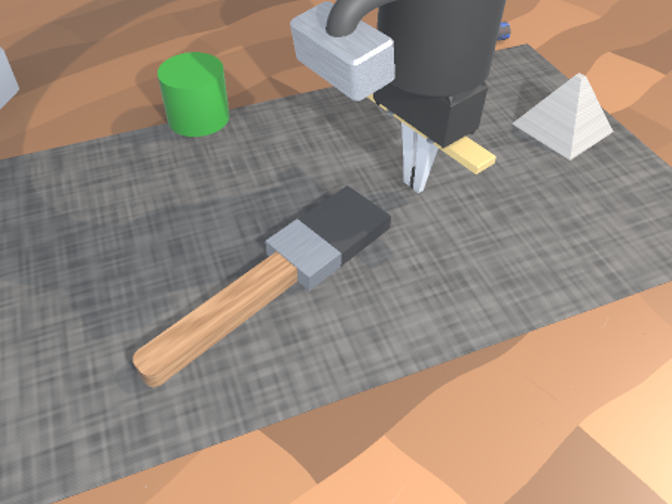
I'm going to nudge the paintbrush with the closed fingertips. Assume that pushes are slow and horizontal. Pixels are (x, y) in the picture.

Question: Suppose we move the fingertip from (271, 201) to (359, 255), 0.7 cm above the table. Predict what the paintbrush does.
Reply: It slides, and turns clockwise by about 30° (seen from above).
